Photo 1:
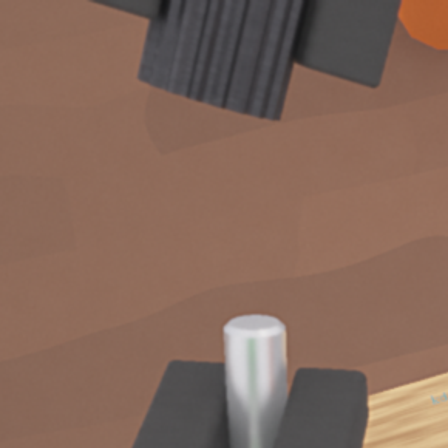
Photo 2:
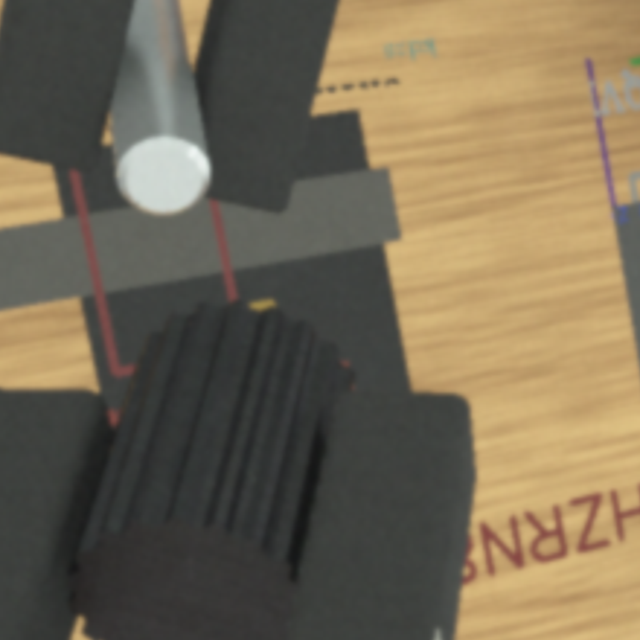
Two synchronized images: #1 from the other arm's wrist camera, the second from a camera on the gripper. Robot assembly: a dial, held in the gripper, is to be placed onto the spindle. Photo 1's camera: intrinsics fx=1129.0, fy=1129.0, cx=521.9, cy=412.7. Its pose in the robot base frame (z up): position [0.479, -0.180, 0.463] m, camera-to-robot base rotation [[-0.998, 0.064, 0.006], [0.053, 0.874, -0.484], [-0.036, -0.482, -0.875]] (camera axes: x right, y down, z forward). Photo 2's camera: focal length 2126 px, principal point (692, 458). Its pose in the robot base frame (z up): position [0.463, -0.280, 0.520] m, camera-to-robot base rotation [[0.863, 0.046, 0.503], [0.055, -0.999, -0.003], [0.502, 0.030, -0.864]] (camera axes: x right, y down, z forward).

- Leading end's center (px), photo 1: (209, 99)
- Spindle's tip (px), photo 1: (254, 322)
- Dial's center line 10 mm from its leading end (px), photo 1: (230, 11)
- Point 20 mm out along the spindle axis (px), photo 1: (247, 160)
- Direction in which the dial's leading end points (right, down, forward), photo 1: [-0.30, 0.92, 0.25]
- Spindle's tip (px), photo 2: (164, 180)
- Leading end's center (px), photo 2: (248, 386)
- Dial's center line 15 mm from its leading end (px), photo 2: (210, 527)
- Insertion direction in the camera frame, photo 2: [-0.26, -0.64, 0.72]
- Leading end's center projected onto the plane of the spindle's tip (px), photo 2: (213, 188)
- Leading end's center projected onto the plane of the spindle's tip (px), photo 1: (221, 321)
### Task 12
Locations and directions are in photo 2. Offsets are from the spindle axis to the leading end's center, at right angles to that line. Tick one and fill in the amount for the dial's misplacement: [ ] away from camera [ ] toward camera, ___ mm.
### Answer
Away from camera, 1.3 mm
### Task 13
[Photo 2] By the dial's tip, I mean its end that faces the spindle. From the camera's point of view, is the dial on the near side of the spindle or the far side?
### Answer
The far side.
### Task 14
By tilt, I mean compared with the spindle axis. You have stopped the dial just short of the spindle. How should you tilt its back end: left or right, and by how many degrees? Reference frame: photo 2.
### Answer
Right, 16°
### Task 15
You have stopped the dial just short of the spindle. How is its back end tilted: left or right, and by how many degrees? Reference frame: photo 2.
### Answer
Left, 16°
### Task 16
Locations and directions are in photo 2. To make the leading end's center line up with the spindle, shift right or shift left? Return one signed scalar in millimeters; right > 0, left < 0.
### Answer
-3.8
